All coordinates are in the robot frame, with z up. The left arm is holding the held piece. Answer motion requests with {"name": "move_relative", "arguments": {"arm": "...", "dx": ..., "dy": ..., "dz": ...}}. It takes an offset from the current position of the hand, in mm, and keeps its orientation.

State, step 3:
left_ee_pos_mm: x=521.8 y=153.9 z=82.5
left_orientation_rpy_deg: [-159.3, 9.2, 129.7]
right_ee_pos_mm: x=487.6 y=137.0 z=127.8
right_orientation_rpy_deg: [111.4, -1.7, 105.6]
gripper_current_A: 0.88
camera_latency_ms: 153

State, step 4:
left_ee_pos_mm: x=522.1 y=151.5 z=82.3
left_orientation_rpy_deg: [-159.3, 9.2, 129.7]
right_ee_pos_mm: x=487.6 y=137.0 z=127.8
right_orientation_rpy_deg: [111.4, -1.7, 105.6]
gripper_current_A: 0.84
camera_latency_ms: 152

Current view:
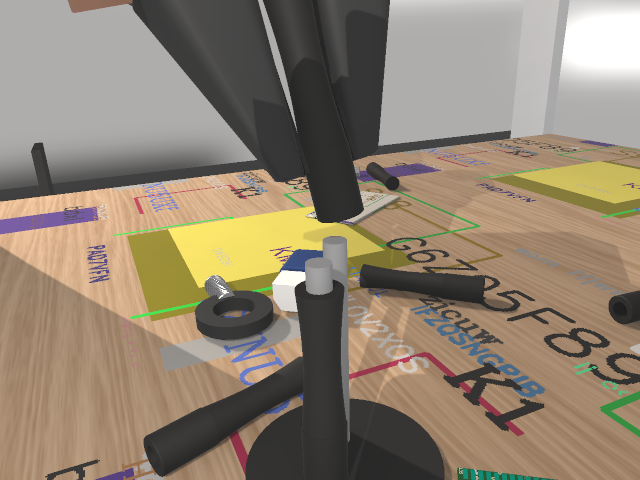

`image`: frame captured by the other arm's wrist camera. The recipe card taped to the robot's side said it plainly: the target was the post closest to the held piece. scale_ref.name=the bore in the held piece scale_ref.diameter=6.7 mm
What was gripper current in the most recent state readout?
0.84 A
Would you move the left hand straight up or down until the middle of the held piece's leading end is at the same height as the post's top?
{"name": "move_relative", "arguments": {"arm": "left", "dx": 0.0, "dy": 0.0, "dz": -5.8}}
